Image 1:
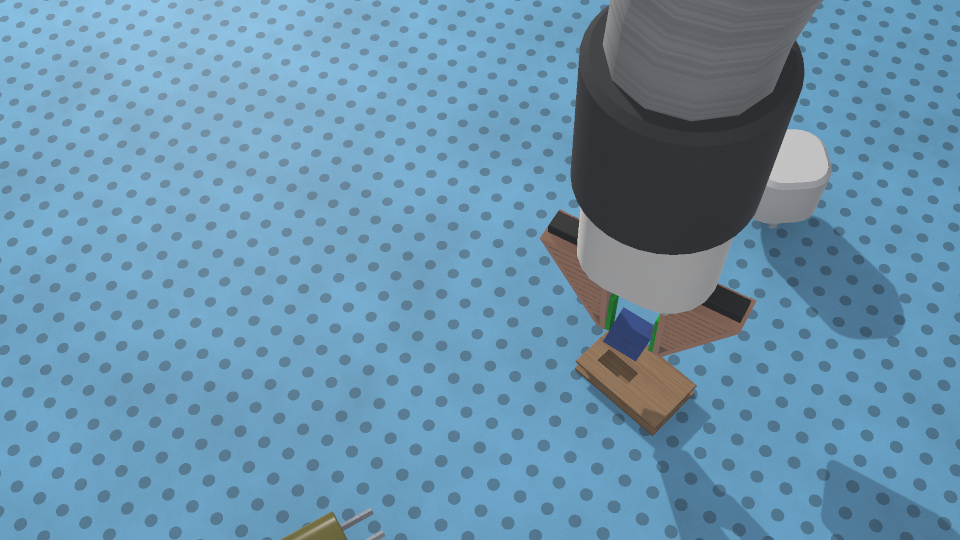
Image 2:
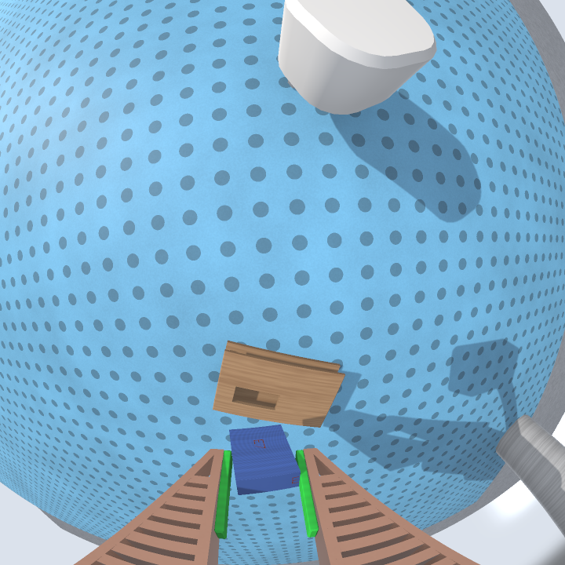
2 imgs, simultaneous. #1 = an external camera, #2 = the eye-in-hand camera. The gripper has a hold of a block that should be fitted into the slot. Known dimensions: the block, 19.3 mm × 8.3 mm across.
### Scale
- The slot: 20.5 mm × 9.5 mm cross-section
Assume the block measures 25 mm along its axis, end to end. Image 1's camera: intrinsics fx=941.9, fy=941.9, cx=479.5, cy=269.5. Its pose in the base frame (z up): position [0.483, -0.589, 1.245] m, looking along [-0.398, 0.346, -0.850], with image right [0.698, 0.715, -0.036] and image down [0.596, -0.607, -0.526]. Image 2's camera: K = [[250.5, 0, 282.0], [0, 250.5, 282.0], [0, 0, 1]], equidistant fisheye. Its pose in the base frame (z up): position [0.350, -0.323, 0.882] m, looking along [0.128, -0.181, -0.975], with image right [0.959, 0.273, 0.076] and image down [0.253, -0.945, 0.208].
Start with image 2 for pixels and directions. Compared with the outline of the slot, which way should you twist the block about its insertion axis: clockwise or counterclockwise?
Twist it clockwise.
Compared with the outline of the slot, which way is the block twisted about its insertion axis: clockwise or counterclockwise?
It's twisted counterclockwise.
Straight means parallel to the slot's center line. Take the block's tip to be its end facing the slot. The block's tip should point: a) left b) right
b
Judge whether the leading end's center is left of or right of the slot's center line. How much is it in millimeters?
Right, 0.1 mm
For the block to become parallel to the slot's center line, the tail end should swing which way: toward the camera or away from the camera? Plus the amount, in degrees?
Away, 5°
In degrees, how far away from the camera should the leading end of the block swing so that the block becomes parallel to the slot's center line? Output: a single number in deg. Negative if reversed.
-5
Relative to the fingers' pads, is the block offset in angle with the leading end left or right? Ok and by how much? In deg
Left, 10°
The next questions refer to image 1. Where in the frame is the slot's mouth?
[617, 366]
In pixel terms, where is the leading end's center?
[622, 345]
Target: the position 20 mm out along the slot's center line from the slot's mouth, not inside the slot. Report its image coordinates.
[621, 349]
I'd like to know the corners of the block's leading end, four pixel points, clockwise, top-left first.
[609, 329], [642, 349], [635, 361], [602, 341]
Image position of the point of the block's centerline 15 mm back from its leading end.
[631, 332]
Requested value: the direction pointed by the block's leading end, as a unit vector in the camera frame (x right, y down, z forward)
[-0.15, 0.51, 0.85]
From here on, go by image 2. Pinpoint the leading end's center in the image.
[255, 435]
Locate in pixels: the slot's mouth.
[255, 399]
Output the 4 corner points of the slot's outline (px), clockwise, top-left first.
[235, 386], [280, 395], [275, 410], [231, 401]
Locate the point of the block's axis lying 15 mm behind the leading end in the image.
[262, 463]
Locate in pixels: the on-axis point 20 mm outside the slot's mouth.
[255, 429]
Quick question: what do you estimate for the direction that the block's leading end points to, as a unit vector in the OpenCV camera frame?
[-0.24, -0.12, 0.96]
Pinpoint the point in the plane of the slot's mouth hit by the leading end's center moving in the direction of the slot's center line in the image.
[256, 398]
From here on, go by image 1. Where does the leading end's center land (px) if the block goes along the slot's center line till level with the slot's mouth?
[618, 366]
